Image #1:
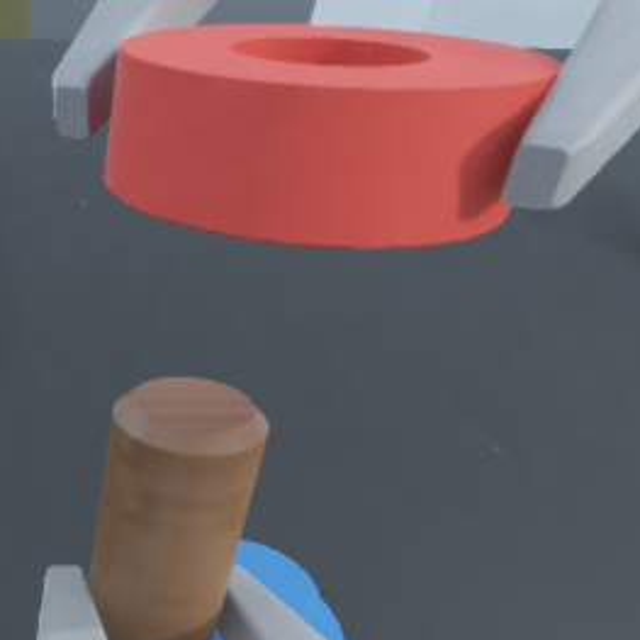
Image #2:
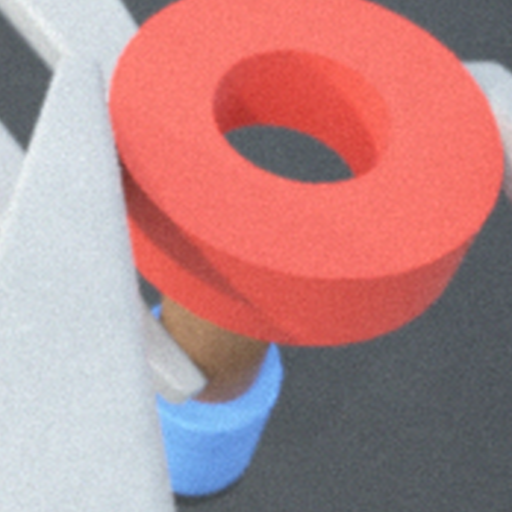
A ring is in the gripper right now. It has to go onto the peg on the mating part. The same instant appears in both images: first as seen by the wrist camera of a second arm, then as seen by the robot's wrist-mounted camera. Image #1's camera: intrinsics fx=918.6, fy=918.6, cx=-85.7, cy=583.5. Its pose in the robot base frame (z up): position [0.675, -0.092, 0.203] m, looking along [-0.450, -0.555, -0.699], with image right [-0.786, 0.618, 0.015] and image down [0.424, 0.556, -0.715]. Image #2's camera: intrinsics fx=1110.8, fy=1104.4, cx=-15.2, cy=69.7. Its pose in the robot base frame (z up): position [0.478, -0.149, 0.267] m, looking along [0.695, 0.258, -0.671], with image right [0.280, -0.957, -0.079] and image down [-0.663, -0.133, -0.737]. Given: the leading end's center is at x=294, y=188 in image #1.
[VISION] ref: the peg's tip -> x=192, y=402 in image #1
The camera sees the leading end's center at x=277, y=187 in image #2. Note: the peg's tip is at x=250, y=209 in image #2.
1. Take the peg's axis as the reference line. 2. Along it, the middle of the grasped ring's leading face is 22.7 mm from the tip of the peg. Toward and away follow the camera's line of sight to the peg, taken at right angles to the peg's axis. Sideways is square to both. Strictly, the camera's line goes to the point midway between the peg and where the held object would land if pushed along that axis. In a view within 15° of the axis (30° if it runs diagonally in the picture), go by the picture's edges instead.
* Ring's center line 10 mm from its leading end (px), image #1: x=318, y=91
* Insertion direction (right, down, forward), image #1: [0.00, 0.79, 0.61]
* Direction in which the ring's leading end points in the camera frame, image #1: [0.00, 0.79, 0.61]
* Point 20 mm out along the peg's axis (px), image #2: x=276, y=120
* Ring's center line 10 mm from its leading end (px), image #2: x=294, y=135
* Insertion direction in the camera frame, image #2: [0.00, 0.68, 0.73]
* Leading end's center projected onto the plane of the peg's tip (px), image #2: x=245, y=285
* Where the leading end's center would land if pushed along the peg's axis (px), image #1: x=250, y=371
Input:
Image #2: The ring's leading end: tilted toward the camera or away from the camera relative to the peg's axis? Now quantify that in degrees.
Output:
0.0°
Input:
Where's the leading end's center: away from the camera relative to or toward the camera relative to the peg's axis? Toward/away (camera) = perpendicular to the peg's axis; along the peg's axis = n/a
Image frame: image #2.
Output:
Toward
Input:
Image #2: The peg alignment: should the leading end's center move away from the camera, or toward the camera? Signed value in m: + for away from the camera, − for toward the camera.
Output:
0.013
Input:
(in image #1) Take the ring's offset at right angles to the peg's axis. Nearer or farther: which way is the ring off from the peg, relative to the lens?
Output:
Farther
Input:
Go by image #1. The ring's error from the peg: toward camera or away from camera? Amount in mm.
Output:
Away from camera, 12 mm.
